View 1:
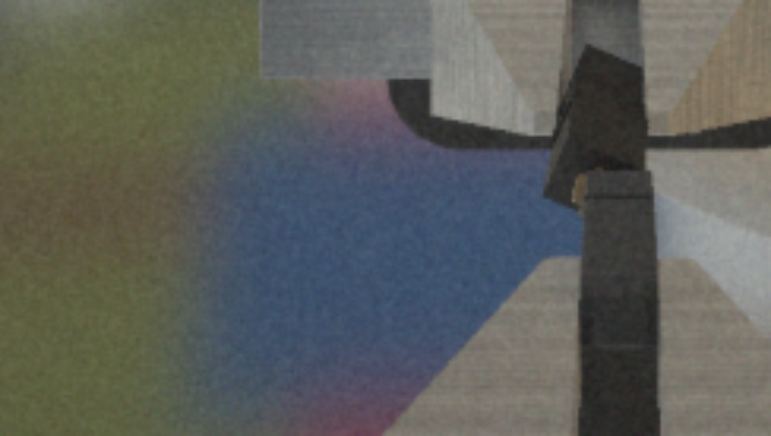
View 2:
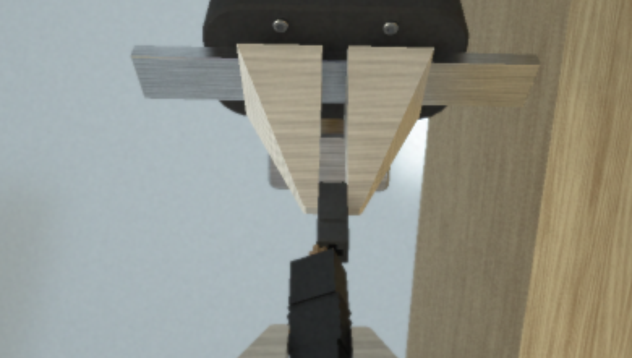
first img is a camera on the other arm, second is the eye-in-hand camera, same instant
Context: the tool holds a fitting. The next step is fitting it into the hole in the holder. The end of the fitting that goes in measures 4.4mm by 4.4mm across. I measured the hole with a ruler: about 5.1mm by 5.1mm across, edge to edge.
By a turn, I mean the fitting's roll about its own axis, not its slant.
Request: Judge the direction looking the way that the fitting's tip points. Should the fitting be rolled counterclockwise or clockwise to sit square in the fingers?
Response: clockwise
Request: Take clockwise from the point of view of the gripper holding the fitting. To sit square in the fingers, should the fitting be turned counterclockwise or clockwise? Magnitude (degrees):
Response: clockwise, 23.3°
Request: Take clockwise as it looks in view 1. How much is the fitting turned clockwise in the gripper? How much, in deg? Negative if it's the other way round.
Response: +23.3
